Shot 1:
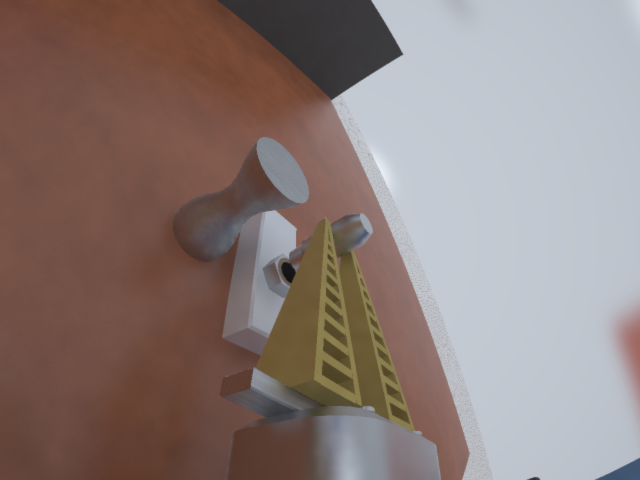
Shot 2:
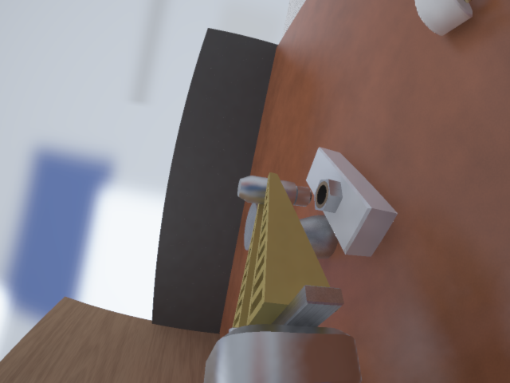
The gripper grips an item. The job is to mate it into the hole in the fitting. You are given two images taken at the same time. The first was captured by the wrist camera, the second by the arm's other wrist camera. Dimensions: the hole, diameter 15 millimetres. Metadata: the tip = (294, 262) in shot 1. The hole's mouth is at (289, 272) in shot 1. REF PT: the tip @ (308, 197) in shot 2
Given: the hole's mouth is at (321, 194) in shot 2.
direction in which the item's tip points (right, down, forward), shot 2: [0.97, 0.14, 0.21]
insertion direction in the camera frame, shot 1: [-0.79, 0.44, 0.42]
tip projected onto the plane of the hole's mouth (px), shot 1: (284, 267)
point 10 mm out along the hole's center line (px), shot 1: (301, 266)
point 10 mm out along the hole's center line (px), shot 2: (309, 192)
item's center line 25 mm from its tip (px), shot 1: (326, 245)

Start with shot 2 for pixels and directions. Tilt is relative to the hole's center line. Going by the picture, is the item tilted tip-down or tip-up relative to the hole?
tip-up

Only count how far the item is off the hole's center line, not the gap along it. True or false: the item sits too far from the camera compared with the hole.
True

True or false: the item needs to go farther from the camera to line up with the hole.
False
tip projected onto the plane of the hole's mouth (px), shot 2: (318, 199)
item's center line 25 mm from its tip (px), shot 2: (276, 192)

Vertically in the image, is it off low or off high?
Low
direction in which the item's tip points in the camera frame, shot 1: [-0.77, 0.43, 0.47]
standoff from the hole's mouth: 9 mm

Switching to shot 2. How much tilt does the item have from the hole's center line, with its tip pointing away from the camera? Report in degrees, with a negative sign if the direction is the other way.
0.8

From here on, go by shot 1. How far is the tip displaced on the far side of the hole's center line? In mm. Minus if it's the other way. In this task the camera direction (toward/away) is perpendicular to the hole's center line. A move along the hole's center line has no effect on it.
-3
